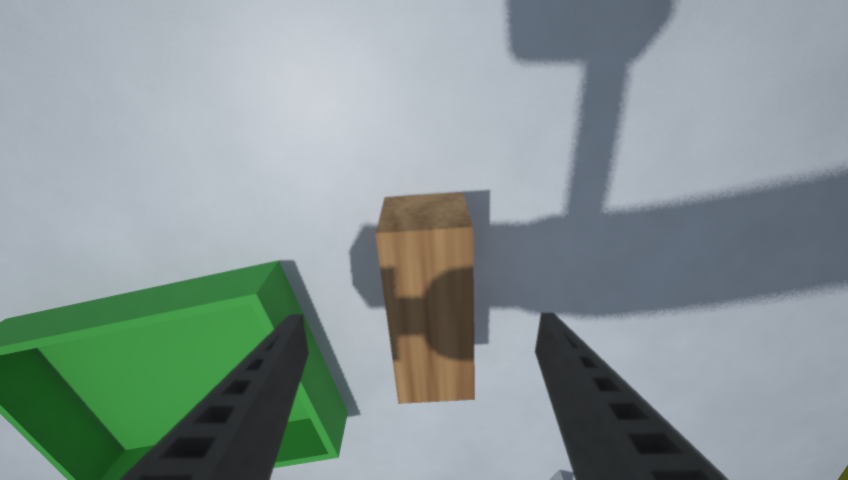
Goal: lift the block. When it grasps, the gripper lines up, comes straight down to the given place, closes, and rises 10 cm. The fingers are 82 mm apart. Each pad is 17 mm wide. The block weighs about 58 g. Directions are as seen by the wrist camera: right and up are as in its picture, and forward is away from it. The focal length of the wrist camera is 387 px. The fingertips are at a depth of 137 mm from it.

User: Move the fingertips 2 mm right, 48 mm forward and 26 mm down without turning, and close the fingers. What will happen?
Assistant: It's held firmly, and lifts cleanly.
